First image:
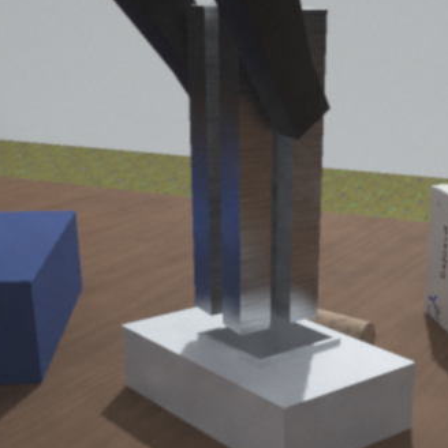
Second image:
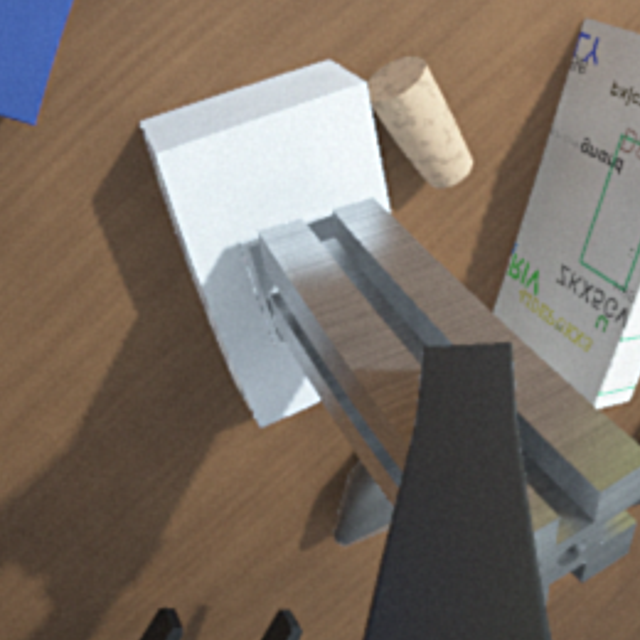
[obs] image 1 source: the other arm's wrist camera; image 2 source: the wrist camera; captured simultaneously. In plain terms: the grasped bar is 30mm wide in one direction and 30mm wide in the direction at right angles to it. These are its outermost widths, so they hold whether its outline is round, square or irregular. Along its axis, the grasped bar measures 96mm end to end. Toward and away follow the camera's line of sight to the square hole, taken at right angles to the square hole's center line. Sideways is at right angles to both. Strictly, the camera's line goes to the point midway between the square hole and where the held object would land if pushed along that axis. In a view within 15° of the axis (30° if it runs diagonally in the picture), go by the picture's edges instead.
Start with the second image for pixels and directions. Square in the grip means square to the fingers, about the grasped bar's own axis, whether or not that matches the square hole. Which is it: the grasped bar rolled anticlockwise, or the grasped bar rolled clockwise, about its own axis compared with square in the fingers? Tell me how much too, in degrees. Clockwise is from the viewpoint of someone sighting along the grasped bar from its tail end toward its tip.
clockwise, 5 degrees

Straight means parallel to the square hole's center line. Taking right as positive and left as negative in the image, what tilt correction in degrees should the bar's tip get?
-2°

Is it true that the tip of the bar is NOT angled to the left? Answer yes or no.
yes

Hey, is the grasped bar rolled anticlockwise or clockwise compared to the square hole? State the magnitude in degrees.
clockwise, 5 degrees

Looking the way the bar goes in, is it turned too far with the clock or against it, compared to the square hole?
With it

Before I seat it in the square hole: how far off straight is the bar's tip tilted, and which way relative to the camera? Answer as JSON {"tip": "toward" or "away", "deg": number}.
{"tip": "toward", "deg": 2}

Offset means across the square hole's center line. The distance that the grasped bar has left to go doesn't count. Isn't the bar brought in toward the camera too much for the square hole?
Yes

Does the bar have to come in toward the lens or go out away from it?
out
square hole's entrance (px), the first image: [268, 335]
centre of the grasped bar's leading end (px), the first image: [255, 311]
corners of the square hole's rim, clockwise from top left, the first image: [203, 333], [275, 314], [334, 337], [260, 359]
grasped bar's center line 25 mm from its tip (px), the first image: [255, 240]
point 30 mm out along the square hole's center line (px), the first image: [267, 248]
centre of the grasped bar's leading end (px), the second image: [323, 264]
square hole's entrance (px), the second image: [318, 274]
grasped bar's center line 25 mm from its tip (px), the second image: [367, 321]
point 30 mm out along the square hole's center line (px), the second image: [370, 335]
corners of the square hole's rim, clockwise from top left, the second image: [248, 247], [359, 203], [381, 296], [280, 341]
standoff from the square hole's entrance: 6.7 mm
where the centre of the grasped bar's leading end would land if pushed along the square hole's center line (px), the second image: [313, 251]
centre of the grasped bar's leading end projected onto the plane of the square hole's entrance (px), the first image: [255, 329]
